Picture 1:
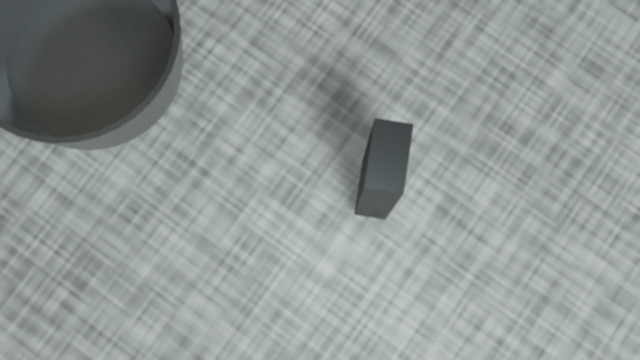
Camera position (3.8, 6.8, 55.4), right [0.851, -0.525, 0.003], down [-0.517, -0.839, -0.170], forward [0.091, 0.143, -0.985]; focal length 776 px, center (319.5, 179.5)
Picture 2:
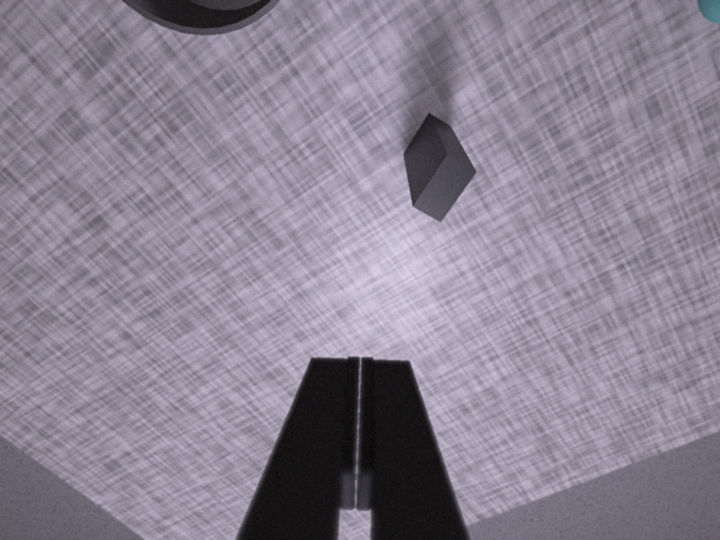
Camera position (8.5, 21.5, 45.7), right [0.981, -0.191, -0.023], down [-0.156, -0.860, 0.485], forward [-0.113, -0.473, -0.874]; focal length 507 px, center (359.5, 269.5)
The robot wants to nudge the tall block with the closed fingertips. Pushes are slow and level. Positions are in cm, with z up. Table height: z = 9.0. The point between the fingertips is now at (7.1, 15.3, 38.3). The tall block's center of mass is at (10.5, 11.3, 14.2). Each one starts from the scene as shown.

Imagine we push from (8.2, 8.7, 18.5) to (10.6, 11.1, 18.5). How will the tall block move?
It starts to tip over.

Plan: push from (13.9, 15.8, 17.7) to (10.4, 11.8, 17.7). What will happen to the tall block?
It starts to tip over.
